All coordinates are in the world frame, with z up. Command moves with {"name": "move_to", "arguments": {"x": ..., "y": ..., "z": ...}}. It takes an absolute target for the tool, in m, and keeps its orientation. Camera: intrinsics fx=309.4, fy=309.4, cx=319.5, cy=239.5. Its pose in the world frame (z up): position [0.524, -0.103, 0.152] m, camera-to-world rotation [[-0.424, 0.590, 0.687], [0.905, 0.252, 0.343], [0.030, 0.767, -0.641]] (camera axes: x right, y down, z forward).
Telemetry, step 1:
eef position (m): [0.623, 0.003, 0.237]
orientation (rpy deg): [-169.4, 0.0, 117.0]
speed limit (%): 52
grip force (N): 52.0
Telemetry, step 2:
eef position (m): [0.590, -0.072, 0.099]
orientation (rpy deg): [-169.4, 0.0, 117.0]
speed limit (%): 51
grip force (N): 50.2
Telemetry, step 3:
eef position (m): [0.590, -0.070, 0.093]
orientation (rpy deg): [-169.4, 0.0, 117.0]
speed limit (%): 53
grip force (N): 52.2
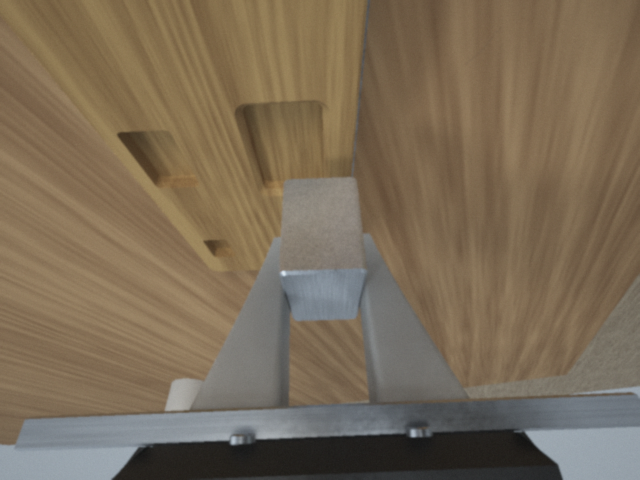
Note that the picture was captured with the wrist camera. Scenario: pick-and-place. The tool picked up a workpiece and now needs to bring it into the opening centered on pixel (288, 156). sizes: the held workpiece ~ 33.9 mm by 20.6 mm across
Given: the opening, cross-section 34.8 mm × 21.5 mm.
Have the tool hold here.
{"name": "move_to", "arguments": {"x": 0.590, "y": -0.070, "z": 0.093}}
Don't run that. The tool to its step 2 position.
{"name": "move_to", "arguments": {"x": 0.590, "y": -0.072, "z": 0.099}}
